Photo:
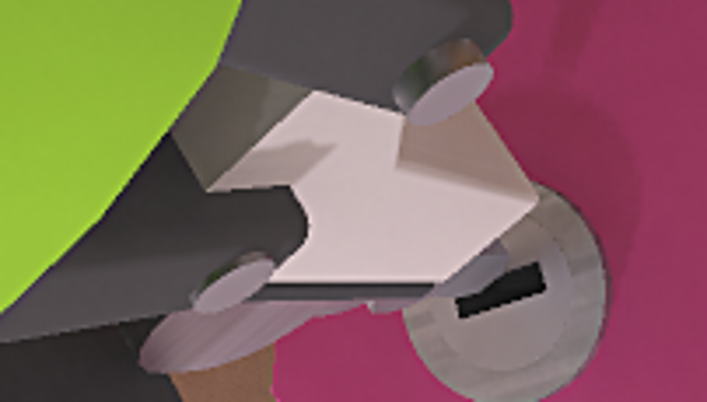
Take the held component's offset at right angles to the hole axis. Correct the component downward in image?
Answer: Yes

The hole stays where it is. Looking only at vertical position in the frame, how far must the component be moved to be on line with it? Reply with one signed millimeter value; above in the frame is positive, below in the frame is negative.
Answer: -1.5 mm

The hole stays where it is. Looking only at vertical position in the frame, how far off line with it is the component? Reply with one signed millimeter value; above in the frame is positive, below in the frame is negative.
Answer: +1.5 mm

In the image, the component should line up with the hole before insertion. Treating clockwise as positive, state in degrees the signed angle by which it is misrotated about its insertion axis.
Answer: -19°

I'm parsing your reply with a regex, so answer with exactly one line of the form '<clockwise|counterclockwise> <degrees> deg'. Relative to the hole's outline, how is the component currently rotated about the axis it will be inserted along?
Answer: counterclockwise 19 deg

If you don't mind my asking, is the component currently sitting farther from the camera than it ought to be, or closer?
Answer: farther

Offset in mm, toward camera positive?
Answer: -0.7 mm

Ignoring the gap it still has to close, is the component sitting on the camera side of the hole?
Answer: No
